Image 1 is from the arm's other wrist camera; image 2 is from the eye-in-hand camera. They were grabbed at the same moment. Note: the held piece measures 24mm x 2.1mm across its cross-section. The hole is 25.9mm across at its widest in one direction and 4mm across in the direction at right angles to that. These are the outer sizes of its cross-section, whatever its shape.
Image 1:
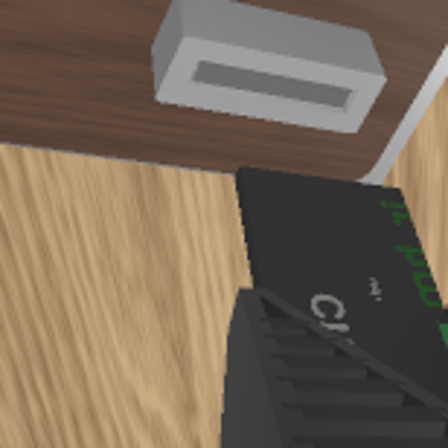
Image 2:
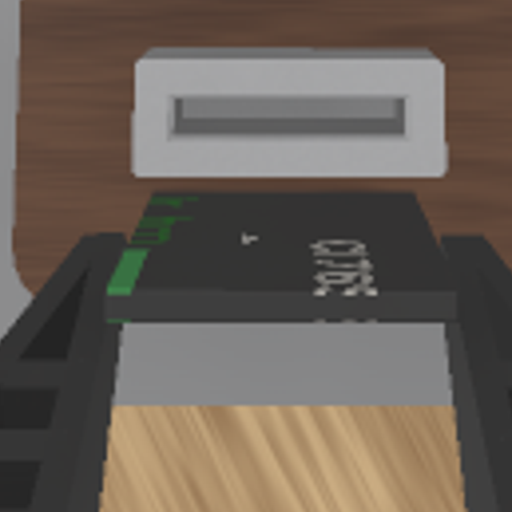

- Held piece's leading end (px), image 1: (320, 181)
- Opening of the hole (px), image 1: (275, 88)
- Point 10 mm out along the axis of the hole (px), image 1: (286, 134)
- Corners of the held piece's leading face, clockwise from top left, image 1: (239, 164), (400, 187), (393, 197), (233, 176)
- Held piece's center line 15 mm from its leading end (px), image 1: (346, 276)
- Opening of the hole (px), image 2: (289, 117)
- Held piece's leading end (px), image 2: (283, 201)
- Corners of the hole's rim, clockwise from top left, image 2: (173, 99), (405, 99), (405, 136), (173, 136)
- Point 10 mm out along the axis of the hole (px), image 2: (289, 133)
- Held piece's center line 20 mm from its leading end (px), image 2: (283, 259)
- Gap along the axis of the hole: 22.9 mm
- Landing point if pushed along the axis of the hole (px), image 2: (283, 155)
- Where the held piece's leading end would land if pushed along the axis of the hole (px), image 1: (289, 69)
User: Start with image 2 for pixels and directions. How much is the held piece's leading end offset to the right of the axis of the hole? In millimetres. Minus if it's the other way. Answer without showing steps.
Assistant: -0.6
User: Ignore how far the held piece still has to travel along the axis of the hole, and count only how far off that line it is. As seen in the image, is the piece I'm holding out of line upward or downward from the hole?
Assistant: downward
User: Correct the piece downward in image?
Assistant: No
